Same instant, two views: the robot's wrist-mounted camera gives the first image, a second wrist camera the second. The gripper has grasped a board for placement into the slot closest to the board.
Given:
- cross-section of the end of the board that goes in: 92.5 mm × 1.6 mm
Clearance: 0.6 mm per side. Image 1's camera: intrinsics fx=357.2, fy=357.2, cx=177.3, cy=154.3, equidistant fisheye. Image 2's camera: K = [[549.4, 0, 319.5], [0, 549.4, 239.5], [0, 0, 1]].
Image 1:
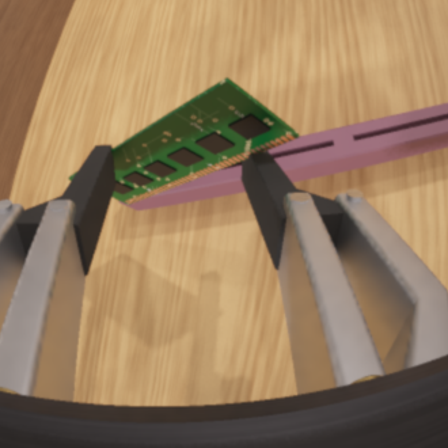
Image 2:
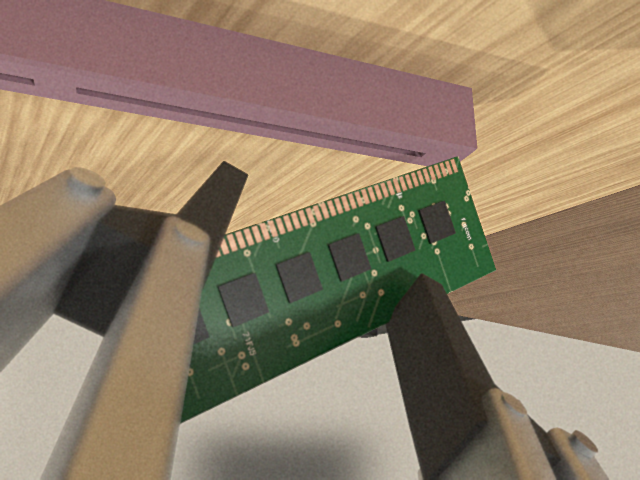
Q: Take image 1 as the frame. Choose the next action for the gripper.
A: Tilt the board's back end 26° to the right and 10° toward the bottom of the picture, pivoting on its leading end. Roll it 4° anticlockwise, as seen from its back end. Shift the board 8.2 mm to the right and 12.5 mm toward the top of the picture. Then guide it straight in.

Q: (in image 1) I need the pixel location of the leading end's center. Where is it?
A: x=196, y=177

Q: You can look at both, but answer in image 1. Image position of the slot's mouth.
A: x=231, y=164

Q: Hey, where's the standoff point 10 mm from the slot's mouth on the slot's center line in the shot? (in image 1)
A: x=226, y=157

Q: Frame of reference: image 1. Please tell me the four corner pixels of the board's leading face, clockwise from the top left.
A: x=132, y=200, x=293, y=136, x=293, y=140, x=131, y=203

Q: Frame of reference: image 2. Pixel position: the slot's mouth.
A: x=267, y=126

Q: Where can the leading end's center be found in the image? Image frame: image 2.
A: x=313, y=204

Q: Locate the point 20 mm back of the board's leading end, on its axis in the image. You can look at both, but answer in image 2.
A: x=341, y=284

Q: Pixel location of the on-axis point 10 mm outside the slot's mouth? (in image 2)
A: x=266, y=160

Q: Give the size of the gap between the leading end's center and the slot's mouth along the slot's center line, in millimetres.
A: 25.6

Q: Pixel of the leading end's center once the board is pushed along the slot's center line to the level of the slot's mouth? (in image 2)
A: x=315, y=109

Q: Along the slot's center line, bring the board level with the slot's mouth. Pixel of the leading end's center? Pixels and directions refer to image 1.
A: x=215, y=193

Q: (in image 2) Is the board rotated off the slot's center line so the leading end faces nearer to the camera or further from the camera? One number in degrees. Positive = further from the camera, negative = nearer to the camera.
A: -20
